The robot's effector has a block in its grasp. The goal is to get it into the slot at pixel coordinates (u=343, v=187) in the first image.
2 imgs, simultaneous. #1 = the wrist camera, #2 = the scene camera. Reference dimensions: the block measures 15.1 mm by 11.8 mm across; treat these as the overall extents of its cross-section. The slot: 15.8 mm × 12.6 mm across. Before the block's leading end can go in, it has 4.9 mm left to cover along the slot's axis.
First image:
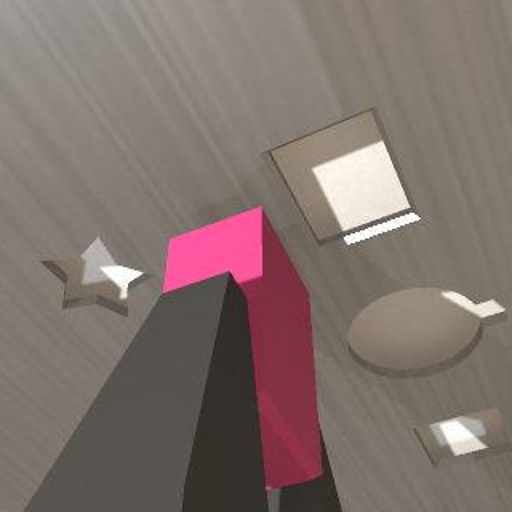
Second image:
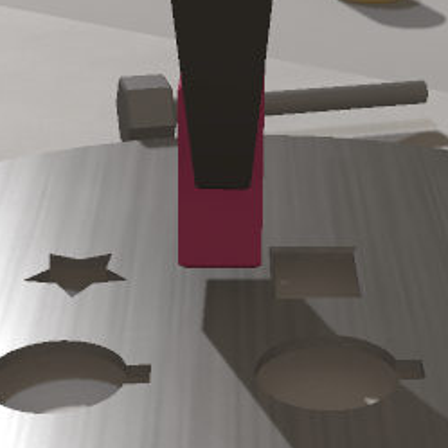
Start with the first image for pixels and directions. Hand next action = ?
Move the block 12.8 mm right and 6.7 mm towards the camera. Then push it straight in.
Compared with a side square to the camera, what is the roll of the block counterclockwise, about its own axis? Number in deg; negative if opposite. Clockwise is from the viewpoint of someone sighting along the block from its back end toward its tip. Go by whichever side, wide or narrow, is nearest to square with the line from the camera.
25
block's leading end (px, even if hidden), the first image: (242, 262)
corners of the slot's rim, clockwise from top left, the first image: (268, 156), (371, 114), (413, 216), (319, 249)
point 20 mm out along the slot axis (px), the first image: (359, 305)
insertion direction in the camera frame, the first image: [0.00, -0.73, 0.68]
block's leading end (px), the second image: (221, 247)
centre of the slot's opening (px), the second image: (316, 271)
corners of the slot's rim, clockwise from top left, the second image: (273, 248), (353, 248), (361, 295), (276, 296)
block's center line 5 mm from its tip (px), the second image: (222, 217)
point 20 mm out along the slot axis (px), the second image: (320, 150)
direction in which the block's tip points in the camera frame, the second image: [-0.07, 0.92, 0.38]
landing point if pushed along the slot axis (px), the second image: (221, 276)
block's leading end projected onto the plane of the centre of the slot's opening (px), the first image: (242, 236)
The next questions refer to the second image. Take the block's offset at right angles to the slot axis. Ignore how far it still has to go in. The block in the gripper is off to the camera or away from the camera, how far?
To the camera, 2.1 mm.
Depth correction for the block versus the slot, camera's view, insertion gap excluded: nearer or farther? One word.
farther
